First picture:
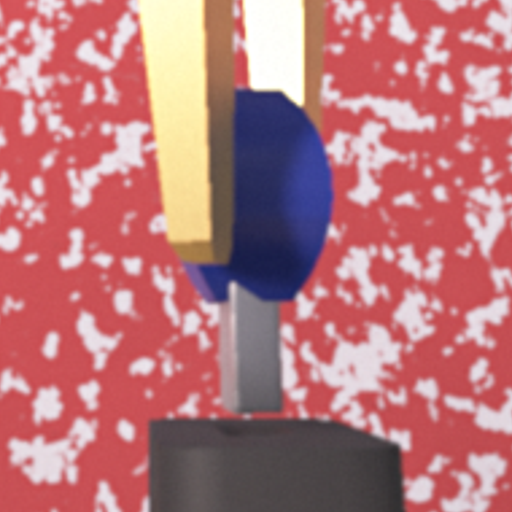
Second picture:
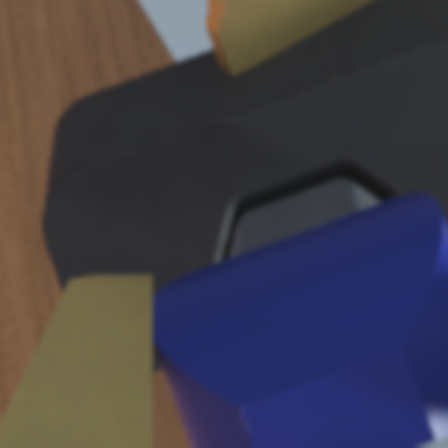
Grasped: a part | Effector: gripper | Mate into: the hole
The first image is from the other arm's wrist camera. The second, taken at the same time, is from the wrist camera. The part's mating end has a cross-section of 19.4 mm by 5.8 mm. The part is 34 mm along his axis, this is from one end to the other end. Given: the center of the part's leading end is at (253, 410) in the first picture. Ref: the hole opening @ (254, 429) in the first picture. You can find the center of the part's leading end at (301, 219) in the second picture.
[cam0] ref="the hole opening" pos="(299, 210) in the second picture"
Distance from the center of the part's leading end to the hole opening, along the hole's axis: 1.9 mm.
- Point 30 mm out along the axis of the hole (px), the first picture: (243, 146)
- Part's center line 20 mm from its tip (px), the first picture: (245, 219)
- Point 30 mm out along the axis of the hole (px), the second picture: (330, 382)
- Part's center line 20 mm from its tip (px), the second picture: (321, 329)
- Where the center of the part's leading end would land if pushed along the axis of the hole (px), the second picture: (300, 210)
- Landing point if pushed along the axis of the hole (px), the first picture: (253, 429)
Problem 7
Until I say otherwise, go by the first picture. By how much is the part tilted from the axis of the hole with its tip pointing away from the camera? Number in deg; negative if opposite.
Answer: 0
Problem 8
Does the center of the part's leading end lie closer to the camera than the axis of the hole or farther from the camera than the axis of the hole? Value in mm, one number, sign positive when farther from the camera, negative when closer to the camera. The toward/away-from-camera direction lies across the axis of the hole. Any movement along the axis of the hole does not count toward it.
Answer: 0.0
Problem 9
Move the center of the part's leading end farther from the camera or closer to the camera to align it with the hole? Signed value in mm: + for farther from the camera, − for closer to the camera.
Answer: 0.0
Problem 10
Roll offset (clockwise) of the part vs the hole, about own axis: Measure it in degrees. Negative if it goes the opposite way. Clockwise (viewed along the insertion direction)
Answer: 0
